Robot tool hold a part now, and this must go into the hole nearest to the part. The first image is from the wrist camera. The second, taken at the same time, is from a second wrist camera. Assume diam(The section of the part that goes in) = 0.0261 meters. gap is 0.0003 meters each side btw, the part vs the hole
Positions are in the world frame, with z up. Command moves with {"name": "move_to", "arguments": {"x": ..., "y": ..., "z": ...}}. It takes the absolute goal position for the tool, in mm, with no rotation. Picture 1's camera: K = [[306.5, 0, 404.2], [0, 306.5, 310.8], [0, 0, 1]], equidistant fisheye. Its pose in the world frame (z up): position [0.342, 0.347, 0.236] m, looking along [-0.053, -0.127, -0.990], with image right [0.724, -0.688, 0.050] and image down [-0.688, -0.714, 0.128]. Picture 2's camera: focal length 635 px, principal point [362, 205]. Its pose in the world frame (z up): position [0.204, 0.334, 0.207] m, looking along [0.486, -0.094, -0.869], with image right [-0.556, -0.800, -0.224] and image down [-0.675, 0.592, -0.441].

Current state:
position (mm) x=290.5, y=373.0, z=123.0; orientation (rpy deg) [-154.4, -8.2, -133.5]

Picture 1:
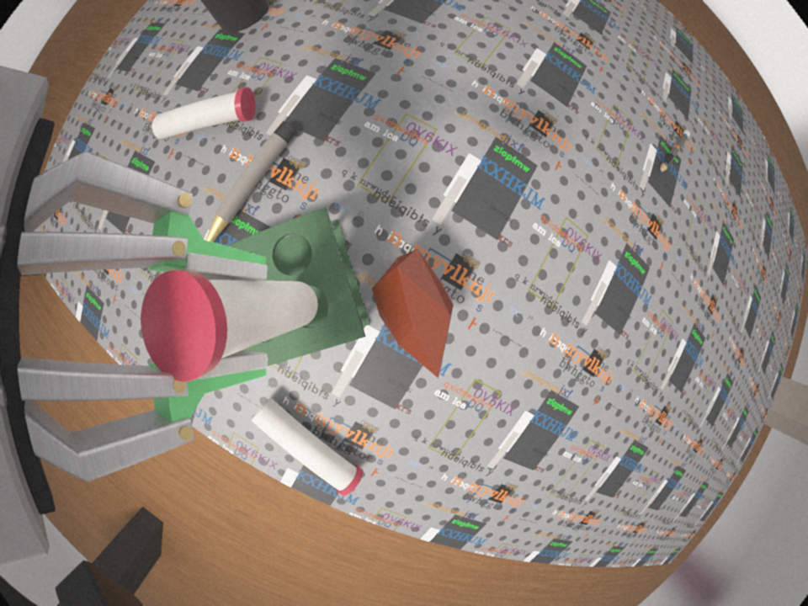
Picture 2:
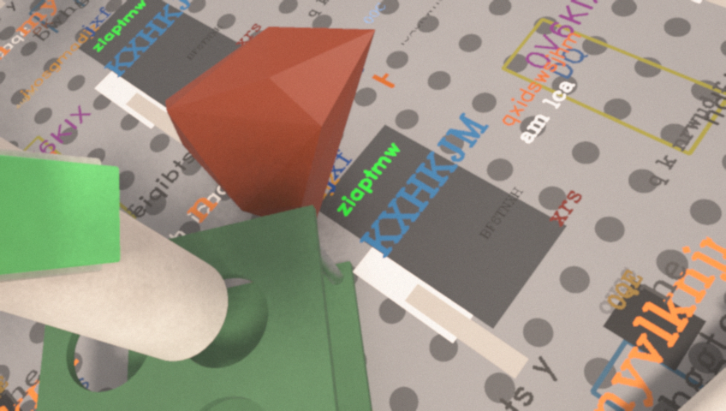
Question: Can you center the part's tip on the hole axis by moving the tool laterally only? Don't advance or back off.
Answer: {"name": "move_to", "arguments": {"x": 289.8, "y": 369.0, "z": 123.0}}
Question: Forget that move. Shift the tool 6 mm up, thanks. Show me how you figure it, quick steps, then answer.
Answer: Now at x=290.5, y=373.0, z=123.0
Move by x=0.0, y=0.0, z=6.0
x: 290.5 + 0.0 = 290.5
y: 373.0 + 0.0 = 373.0
z: 123.0 + 6.0 = 129.0
=> {"name": "move_to", "arguments": {"x": 290.5, "y": 373.0, "z": 129.0}}
